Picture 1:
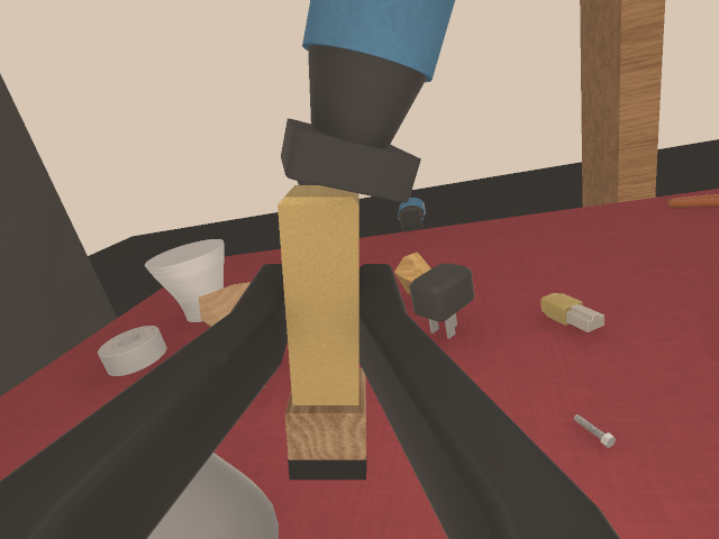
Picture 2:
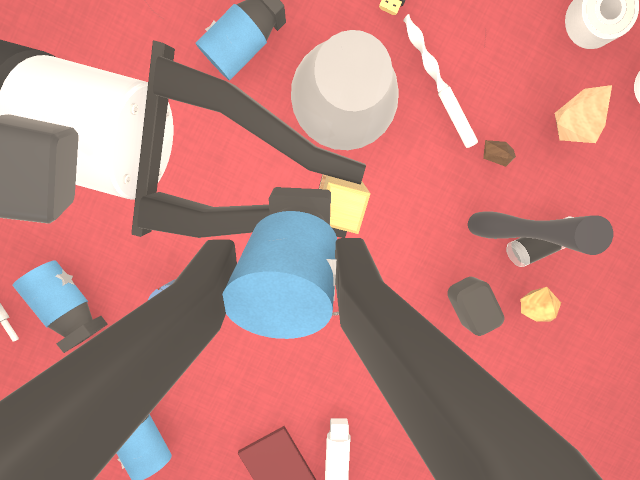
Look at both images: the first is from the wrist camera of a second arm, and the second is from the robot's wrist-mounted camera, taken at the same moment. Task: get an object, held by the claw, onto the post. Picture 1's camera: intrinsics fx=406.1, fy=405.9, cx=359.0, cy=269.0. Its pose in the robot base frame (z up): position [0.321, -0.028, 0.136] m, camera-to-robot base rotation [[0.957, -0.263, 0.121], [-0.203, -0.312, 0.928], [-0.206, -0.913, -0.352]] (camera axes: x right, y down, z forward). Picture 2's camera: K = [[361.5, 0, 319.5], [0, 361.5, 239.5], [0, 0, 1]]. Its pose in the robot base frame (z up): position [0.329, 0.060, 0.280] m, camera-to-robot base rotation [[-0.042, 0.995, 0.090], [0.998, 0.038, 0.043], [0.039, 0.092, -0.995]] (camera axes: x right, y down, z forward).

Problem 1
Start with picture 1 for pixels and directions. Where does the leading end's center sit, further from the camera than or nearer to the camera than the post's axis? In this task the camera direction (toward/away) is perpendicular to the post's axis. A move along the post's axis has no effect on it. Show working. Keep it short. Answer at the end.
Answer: Picture 1: leading end at (339, 178), post at (321, 190)
Picture 2: leading end at (302, 214), post at (343, 209)
Let g be the gap along the axis, d the offset away from picture 1's camera, and s the offset to the right in picture 1
s ≈ 4.3 mm
In picture 1 it looks 2.5 mm out along the axis: 0.98 g + 0.18 d = 2.5
In picture 2 it looks -17.9 mm across the axis (right is positive): 0.92 d - 0.39 s = -17.9
Solving: g = 5.8 mm, d = -17.6 mm
Final answer: Nearer

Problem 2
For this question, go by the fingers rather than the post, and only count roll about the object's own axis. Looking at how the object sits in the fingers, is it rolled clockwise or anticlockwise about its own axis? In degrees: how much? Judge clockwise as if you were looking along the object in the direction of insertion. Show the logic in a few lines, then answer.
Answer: Across its leading end, its midline runs from (282, 166) to (392, 190)
Square in the fingers, that would run from (282, 166) to (392, 189)
So it's rolled about 1° clockwise
Final answer: 1° clockwise

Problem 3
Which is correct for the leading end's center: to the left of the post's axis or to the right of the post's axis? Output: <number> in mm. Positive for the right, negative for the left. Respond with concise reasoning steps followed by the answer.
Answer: Leading end at (339, 178), post at (321, 190)
Gap along the axis ≈ 5.8 mm
Pushed straight on, it lands at (340, 205)
Its miss has a component of 18.1 px to the right
Scale that way ≈ 4.22 px/mm
Offset = 18.1 / 4.22 = 4.3 mm
Final answer: 4.3

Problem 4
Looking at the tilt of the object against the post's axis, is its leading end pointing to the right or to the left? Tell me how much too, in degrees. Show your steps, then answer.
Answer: Leading end at (339, 178)
30 mm back along its center line: (376, 20)
If it were straight, that would be at (336, 14)
The difference has a component of 39.6 px to the right
At about 5.37 px/mm, that's 39.6 / 5.37 = 7.4 mm
Its tail end leans asin(7.4 / 30) = 14° that way, so its leading end points to the left
Final answer: 14° left

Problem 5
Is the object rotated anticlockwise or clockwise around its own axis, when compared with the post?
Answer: Anticlockwise
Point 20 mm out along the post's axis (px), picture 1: (318, 107)
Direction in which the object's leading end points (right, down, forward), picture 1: [-0.25, 0.90, 0.35]
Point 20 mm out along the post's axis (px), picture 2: (345, 220)
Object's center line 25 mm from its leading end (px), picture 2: (293, 244)
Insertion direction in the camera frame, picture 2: [0.02, -0.29, 0.96]
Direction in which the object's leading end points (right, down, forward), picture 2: [0.08, -0.51, 0.86]
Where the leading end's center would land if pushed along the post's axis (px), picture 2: (302, 211)
